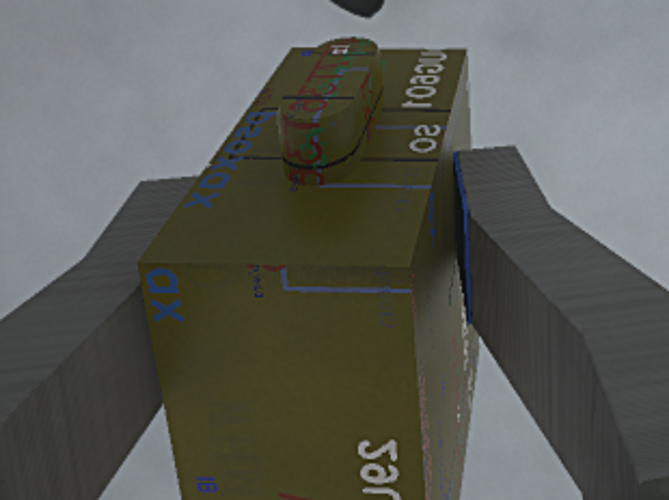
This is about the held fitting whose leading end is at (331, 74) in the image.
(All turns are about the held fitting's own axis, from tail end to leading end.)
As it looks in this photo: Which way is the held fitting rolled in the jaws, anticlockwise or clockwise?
Clockwise
